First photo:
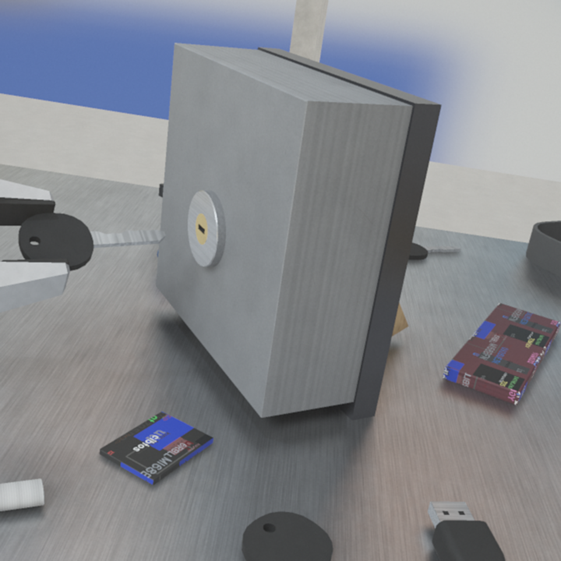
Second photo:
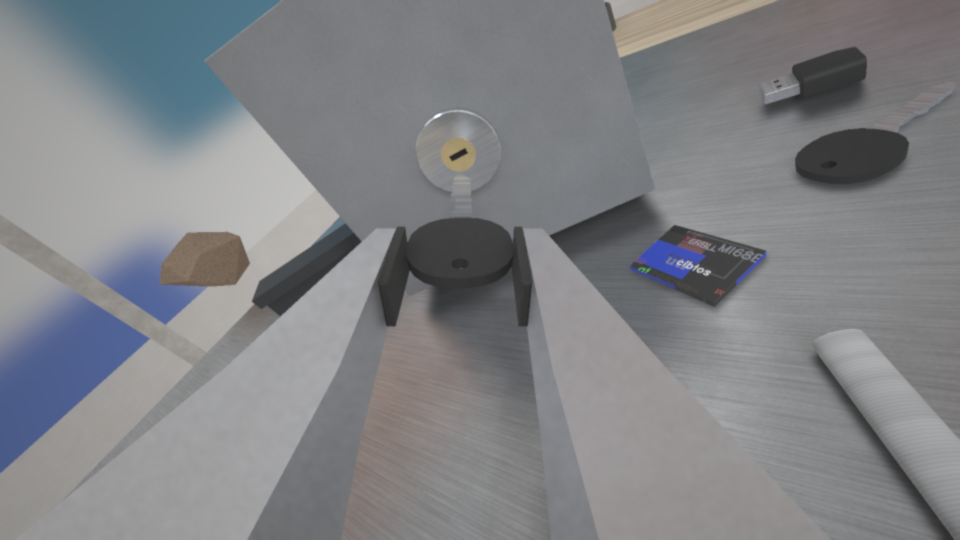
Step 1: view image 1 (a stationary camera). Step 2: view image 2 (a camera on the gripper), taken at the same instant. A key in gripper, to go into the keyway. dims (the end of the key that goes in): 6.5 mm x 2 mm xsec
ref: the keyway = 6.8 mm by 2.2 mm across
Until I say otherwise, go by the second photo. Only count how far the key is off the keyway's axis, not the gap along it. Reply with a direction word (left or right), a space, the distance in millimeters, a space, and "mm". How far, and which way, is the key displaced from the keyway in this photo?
right 1.1 mm

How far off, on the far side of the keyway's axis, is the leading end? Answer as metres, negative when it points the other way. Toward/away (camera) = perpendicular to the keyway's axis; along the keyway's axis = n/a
0.0016

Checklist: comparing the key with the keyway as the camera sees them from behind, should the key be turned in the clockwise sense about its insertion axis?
No

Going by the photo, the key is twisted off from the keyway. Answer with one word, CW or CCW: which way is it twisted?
CW
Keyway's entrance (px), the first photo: (201, 229)
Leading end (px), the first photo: (164, 235)
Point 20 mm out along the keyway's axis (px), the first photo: (153, 231)
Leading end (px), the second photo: (460, 177)
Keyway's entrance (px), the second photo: (458, 154)
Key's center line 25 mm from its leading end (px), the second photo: (460, 215)
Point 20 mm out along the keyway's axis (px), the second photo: (456, 178)
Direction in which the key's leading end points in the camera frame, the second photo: [-0.04, -0.62, 0.79]
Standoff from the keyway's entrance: 0.0154 m
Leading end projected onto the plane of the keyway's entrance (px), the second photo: (461, 159)
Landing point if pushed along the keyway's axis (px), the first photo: (201, 233)

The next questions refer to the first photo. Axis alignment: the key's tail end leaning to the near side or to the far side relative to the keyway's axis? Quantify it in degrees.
1 degree to the near side

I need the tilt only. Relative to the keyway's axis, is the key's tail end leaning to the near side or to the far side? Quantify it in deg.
1 degree to the near side

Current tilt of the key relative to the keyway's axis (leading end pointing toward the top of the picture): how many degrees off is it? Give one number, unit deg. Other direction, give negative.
1
